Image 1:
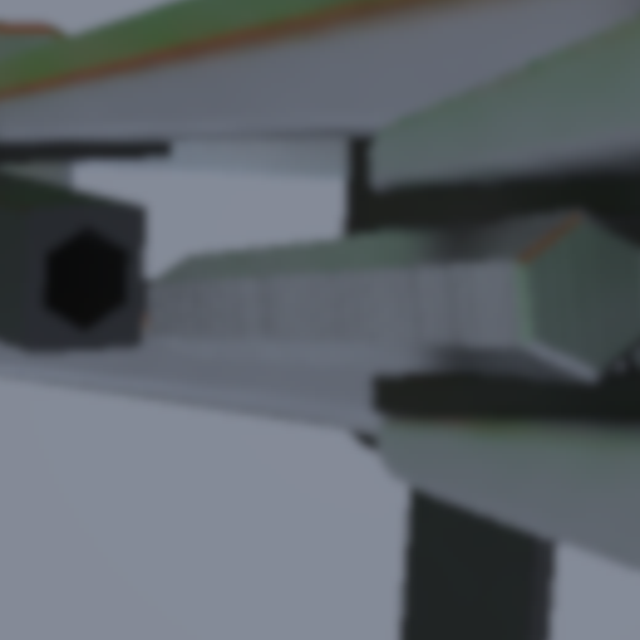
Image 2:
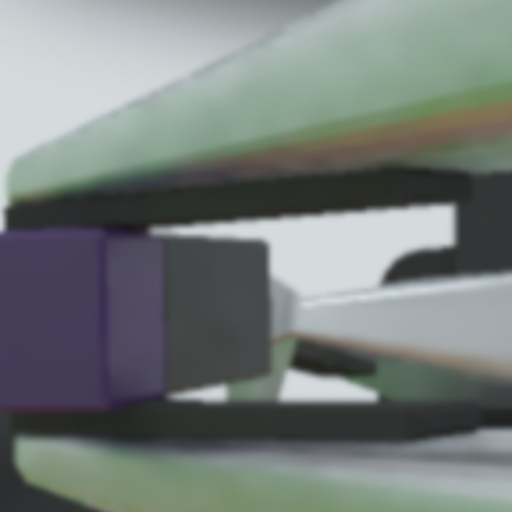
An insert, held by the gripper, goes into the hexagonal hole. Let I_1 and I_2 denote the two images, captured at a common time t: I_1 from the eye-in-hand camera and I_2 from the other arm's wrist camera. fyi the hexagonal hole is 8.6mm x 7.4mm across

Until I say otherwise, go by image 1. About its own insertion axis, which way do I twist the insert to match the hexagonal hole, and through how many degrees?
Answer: Clockwise, through 4 degrees.
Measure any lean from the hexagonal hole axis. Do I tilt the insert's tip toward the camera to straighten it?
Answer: Yes.
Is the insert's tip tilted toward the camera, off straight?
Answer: No.
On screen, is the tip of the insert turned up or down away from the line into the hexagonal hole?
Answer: down
